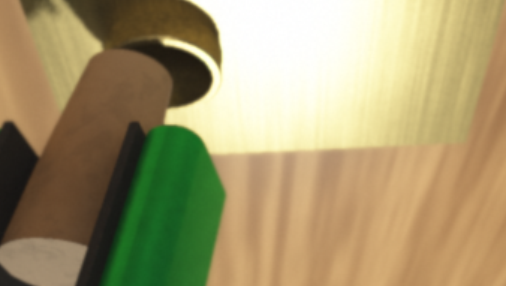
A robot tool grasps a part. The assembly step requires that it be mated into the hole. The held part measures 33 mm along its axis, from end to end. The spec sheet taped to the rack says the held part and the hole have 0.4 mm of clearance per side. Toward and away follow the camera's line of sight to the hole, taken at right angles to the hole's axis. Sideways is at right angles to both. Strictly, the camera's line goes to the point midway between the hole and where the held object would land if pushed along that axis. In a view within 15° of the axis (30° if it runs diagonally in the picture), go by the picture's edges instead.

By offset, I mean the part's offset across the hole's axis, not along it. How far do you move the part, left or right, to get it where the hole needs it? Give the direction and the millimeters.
4.7 mm right
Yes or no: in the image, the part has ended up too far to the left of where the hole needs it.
Yes
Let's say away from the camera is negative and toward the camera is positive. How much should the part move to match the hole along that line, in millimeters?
-0.9 mm
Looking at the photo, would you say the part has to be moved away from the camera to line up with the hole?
Yes
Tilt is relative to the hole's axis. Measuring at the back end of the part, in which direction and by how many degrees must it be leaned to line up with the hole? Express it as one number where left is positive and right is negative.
-10°
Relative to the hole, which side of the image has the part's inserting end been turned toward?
Right
